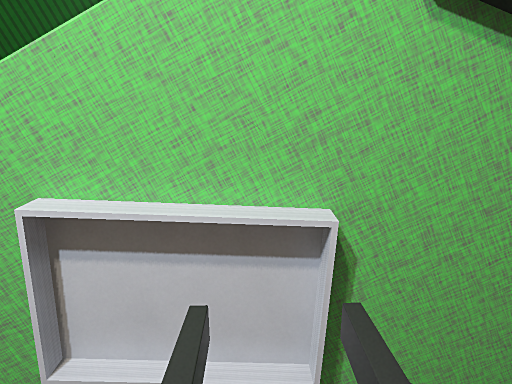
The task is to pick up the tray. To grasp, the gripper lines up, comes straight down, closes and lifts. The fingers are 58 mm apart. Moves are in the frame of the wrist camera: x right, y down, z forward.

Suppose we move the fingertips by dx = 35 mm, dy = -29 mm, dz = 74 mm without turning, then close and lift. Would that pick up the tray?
Yes.

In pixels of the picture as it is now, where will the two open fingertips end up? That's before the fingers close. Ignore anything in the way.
[278, 236] and [366, 234]

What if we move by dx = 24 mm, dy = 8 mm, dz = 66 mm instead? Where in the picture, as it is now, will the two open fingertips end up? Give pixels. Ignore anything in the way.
[261, 295] and [352, 293]

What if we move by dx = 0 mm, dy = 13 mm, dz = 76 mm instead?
[225, 298] and [312, 297]

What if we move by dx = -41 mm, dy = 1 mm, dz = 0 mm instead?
[114, 326] and [247, 323]

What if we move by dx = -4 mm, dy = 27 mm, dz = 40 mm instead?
[211, 343] and [316, 341]

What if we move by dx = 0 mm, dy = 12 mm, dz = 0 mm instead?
[209, 350] and [341, 347]

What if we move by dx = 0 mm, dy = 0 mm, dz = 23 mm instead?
[215, 305] and [329, 303]

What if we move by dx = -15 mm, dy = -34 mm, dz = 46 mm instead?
[193, 232] and [294, 230]
